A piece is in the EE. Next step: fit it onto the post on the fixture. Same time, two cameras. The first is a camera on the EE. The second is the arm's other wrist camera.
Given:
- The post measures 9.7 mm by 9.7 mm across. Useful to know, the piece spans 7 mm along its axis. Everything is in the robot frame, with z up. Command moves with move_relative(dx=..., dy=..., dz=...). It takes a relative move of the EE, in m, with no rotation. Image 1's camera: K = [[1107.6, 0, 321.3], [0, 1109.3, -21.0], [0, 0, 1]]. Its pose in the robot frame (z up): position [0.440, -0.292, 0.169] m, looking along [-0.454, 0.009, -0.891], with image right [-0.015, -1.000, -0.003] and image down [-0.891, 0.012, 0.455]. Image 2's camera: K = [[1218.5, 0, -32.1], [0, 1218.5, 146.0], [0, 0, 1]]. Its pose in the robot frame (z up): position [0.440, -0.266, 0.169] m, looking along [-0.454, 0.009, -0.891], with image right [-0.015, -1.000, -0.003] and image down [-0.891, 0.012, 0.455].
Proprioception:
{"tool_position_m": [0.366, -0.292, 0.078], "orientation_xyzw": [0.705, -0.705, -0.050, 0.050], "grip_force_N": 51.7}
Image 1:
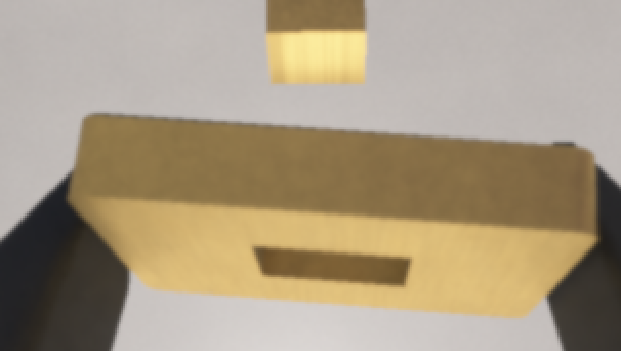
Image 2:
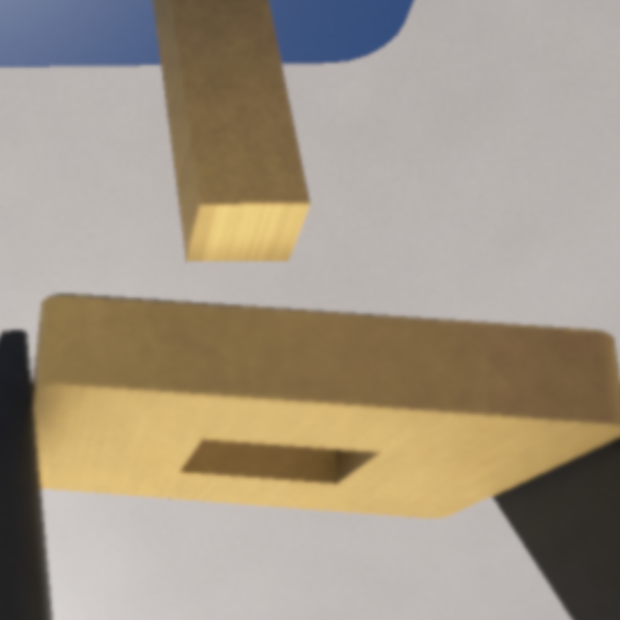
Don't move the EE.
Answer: move_relative(dx=0.000, dy=0.000, dz=0.000)
